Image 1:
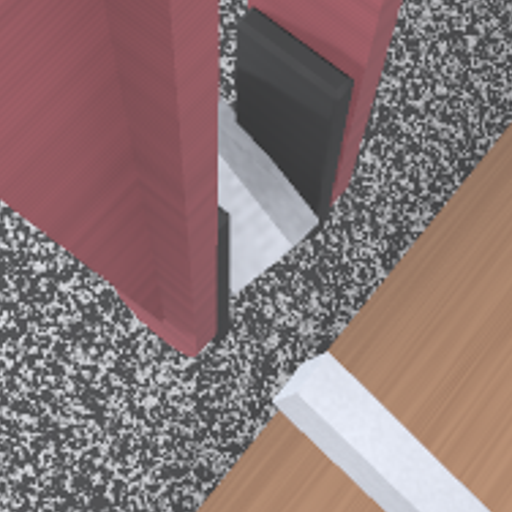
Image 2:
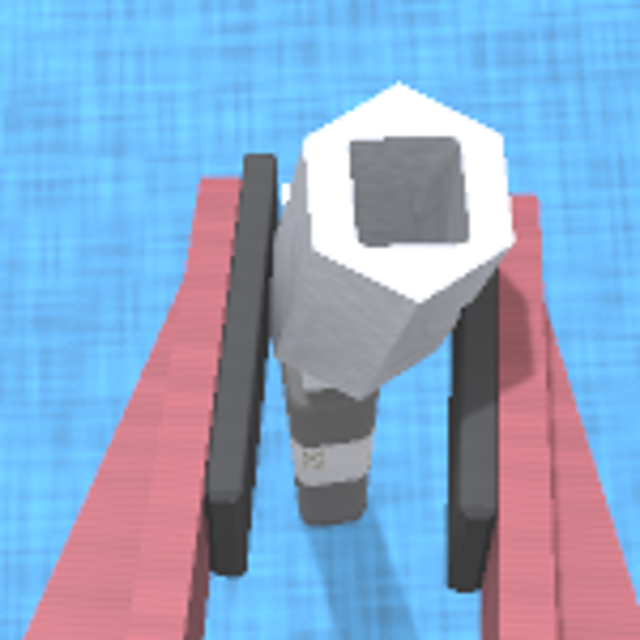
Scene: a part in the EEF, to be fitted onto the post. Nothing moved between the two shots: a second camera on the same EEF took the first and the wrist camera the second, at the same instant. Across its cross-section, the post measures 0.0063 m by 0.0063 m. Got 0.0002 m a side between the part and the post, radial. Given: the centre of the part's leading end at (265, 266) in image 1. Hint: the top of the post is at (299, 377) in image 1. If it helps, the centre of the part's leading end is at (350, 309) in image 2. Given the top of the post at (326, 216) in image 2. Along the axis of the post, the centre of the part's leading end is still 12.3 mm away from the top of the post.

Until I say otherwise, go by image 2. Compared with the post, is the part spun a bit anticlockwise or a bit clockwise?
clockwise
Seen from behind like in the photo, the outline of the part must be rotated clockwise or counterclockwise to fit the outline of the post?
counterclockwise
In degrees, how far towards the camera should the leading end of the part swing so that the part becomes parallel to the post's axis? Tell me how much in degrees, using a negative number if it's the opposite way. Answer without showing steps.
-2
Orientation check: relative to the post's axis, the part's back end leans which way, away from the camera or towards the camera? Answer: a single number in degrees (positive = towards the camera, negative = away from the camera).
-2
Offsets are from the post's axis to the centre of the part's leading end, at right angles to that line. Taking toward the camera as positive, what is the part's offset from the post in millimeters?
11.2 mm
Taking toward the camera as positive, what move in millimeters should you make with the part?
-11.2 mm
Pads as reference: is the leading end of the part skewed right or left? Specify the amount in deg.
8 degrees left
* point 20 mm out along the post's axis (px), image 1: (166, 247)
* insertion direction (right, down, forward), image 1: [0.71, 0.68, 0.19]
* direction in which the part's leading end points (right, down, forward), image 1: [0.63, 0.77, 0.13]
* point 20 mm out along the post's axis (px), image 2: (325, 124)
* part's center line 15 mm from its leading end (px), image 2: (384, 241)
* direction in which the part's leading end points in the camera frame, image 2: [-0.12, 0.29, 0.95]
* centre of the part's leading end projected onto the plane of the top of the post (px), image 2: (349, 350)
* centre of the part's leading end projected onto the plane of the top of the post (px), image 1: (353, 354)
